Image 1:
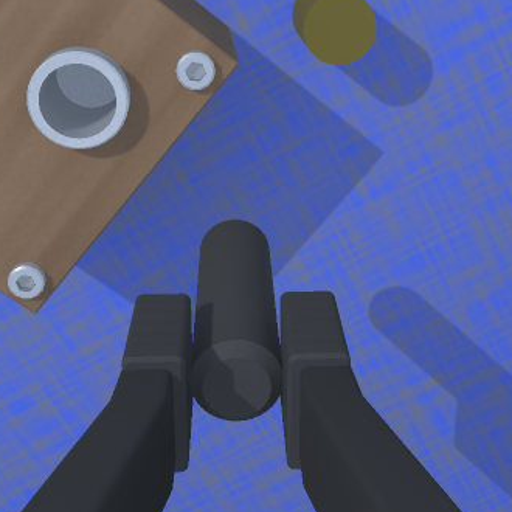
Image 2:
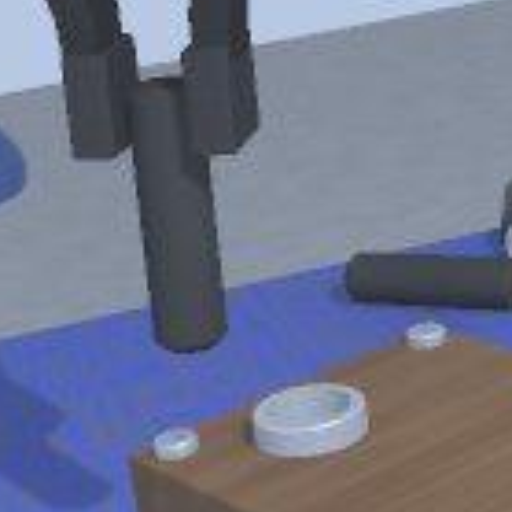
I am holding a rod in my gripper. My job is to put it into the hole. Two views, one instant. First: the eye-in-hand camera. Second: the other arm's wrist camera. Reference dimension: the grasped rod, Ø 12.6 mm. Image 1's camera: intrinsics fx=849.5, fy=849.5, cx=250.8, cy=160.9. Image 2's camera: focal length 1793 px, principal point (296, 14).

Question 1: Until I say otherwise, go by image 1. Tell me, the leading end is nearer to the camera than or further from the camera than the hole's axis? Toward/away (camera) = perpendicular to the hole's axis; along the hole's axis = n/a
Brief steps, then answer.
Image 1: leading end at (234, 247), hole at (77, 101)
Image 2: leading end at (192, 343), hole at (308, 405)
Let g be the gap along the axis, d the offset away from image 1's camera, and s the offset to the right in image 1
s ≈ 29.7 mm
In image 1 it looks 11.7 mm out along the axis: 0.27 g + 0.9 d - 0.35 s = 11.7
In image 2 it looks 13.2 mm out along the axis: 0.93 g + 0.34 d + 0.15 s = 13.2
Solving: g = 0.5 mm, d = 24.4 mm
So: Further
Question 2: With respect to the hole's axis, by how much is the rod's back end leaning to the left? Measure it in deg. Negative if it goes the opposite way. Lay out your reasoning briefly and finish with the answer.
Leading end at (234, 247)
30 mm back along its center line: (235, 329)
If it were straight, that would be at (245, 330)
The difference has a component of 9.8 px to the left
At about 6.65 px/mm, that's 9.8 / 6.65 = 1.5 mm
Its back end leans asin(1.5 / 30) = 3° that way, so its leading end points to the right
So: +3
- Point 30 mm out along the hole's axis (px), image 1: (51, 155)
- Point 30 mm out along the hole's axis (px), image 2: (278, 215)
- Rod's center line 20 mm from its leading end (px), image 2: (179, 230)
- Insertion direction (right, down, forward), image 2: [0.15, 0.97, 0.17]
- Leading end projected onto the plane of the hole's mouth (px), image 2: (192, 345)
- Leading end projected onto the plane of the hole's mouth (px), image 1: (234, 247)
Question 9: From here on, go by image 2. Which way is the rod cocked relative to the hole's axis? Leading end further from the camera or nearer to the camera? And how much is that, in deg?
1 degree further
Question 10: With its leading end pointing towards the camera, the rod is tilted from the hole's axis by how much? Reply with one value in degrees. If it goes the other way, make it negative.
-1
